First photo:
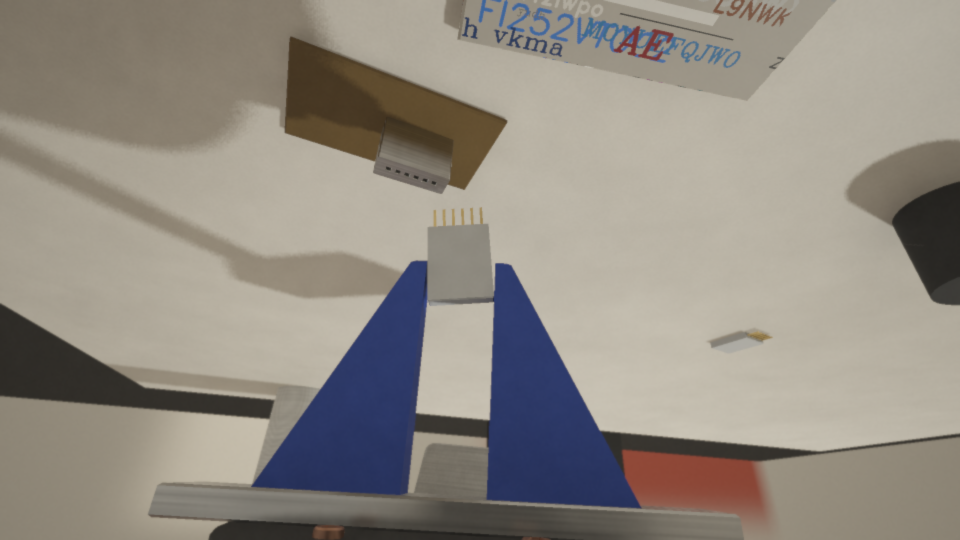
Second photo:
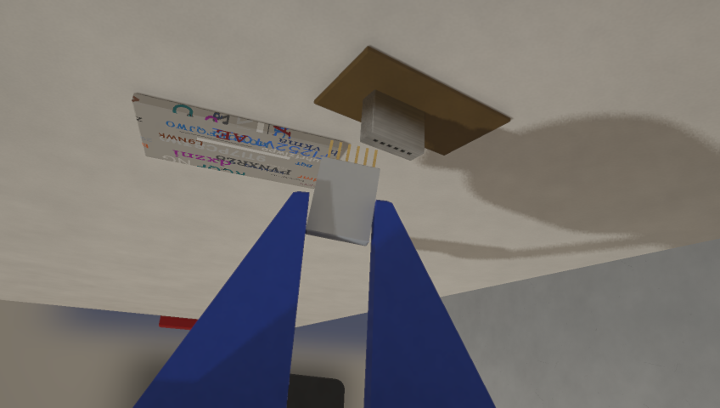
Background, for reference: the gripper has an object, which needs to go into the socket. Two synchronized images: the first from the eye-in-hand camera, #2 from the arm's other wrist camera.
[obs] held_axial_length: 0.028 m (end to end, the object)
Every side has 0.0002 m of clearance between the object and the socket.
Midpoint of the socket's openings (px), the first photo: (411, 176)
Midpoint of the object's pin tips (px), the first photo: (457, 209)
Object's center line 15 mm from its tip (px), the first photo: (459, 256)
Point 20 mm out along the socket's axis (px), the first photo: (401, 238)
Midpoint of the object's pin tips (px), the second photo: (354, 145)
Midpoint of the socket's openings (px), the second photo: (392, 147)
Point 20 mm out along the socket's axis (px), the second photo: (389, 208)
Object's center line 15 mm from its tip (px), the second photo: (345, 193)
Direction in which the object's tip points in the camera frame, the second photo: [0.16, -0.90, 0.40]
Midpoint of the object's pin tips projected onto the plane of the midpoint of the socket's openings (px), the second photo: (355, 130)
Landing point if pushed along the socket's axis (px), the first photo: (459, 194)
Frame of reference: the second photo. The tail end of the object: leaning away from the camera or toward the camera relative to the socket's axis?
Toward
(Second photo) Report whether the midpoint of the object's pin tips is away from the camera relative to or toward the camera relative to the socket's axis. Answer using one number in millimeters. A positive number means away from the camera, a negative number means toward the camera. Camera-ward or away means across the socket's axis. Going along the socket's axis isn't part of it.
-9.0
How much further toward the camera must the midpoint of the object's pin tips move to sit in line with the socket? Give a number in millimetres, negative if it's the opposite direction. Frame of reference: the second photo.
-9.0
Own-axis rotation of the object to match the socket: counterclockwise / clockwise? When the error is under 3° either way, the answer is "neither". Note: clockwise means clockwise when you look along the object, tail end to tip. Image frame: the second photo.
Clockwise
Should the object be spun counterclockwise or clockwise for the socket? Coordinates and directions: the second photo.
Clockwise
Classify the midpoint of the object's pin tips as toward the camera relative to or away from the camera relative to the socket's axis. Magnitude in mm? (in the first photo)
4.9 mm away
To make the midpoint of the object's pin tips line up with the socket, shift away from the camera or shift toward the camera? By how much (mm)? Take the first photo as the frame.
4.9 mm toward
